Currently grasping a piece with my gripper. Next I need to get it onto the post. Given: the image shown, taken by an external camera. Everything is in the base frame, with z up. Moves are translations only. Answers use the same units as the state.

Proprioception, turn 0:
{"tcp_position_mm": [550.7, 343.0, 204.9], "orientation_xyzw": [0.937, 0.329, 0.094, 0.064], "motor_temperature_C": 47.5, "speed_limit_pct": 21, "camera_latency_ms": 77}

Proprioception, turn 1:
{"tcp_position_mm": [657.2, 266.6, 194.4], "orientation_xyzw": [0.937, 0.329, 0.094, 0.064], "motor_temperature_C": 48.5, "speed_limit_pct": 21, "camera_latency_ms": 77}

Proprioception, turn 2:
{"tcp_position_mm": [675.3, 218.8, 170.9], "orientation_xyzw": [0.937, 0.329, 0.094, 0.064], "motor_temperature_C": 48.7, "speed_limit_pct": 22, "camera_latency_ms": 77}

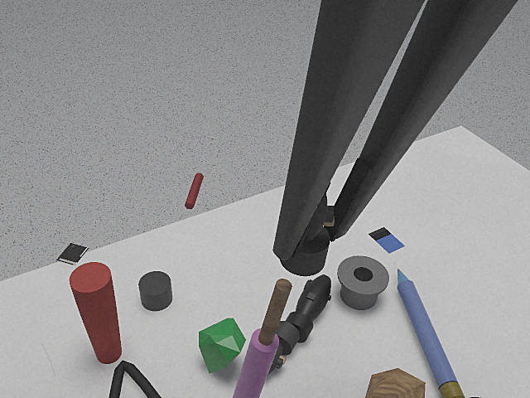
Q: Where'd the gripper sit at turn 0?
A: [550.7, 343.0, 204.9]
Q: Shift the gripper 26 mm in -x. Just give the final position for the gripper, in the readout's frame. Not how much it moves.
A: [649.3, 218.8, 170.9]
